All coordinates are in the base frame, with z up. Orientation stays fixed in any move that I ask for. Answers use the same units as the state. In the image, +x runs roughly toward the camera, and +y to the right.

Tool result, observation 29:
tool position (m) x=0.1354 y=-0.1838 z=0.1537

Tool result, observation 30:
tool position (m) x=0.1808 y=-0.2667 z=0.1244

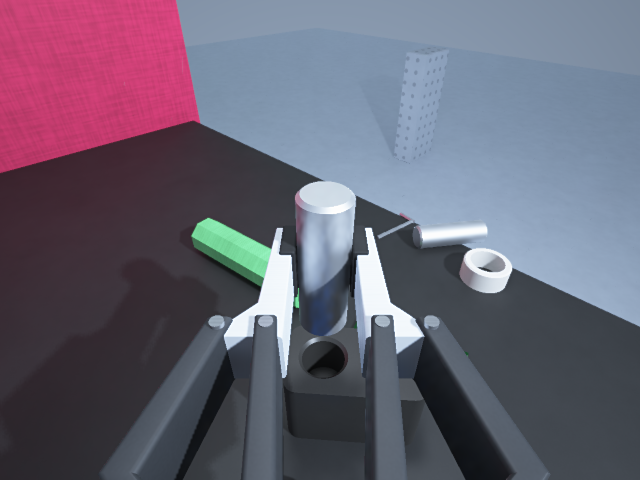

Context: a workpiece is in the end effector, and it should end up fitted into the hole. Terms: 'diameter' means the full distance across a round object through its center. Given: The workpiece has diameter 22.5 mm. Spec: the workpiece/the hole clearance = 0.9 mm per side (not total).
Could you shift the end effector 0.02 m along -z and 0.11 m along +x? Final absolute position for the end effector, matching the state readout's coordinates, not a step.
x=0.2908 y=-0.2667 z=0.1044
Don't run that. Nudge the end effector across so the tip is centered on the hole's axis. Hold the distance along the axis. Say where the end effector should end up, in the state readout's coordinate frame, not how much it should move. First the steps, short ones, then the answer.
Now at x=0.1808 y=-0.2667 z=0.1244
Move by x=-0.0079 y=0.0010 z=0.0000
x: 0.1808 - 0.0079 = 0.1729
y: -0.2667 + 0.0010 = -0.2657
z: 0.1244 + 0.0000 = 0.1244
Answer: x=0.1729 y=-0.2657 z=0.1244
